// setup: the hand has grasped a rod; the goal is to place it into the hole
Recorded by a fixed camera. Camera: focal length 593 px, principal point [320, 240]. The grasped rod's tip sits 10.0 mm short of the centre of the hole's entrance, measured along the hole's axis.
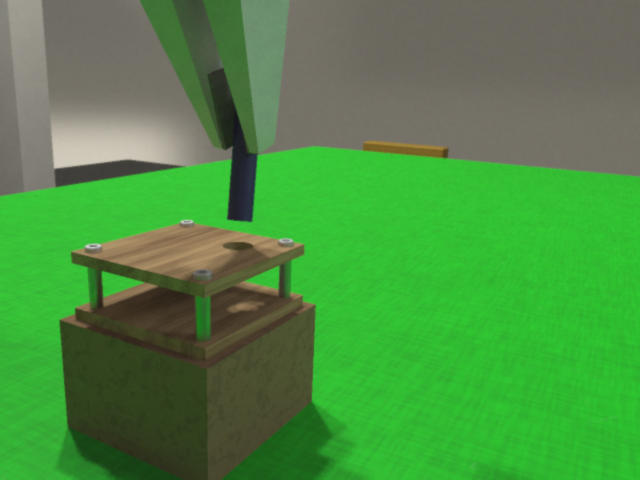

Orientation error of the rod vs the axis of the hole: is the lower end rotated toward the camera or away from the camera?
Toward
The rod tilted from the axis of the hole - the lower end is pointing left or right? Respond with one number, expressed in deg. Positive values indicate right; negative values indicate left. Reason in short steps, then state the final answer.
Lower end at [239, 220]
20 mm back along its center line: [243, 169]
If it were straight, that would be at [240, 169]
The difference has a component of 3.7 px right
At about 2.62 px/mm, that's 3.7 / 2.62 = 1.4 mm
Its back end leans asin(1.4 / 20) = 4° that way, so its lower end points left
Answer: -4
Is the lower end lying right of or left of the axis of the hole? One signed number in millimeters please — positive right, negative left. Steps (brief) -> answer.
Lower end at [239, 220], hole at [237, 245]
Gap along the axis ≈ 10.0 mm
Pushed straight in, it lands at [239, 245]
Its miss has a component of 1.8 px right
Scale that way ≈ 2.56 px/mm
Offset = 1.8 / 2.56 = 0.7 mm
Answer: 0.7
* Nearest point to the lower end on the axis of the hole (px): [237, 221]
